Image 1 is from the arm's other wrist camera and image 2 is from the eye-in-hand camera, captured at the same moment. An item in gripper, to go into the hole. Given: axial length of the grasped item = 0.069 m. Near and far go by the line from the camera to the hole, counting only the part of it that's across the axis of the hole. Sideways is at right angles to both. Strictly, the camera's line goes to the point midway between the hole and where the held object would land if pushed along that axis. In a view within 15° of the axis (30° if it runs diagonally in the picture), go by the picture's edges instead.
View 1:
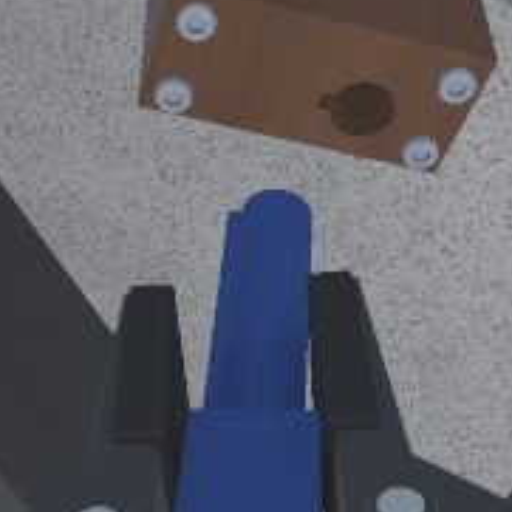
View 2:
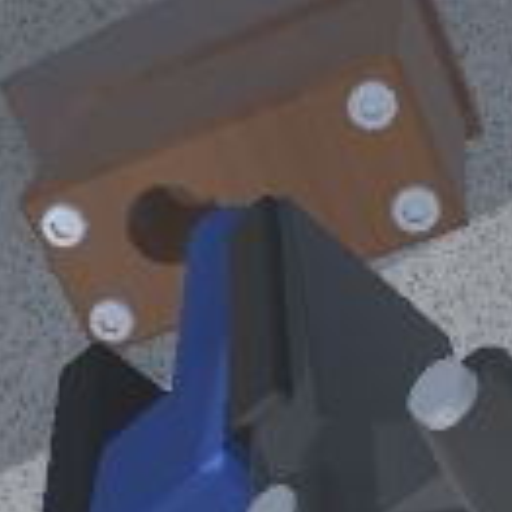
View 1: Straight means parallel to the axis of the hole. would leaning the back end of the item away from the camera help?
yes

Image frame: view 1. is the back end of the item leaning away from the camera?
no

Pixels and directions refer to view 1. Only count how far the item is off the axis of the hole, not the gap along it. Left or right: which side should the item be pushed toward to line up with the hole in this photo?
right

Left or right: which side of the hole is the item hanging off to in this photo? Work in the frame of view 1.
left

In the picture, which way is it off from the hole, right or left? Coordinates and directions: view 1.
left

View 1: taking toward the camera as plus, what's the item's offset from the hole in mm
+3.9 mm

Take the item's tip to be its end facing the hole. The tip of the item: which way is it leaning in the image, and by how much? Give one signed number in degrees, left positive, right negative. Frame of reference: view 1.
-4°

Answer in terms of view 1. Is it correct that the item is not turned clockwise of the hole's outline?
Yes

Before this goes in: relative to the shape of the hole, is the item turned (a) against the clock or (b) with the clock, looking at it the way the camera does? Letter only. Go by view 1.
a
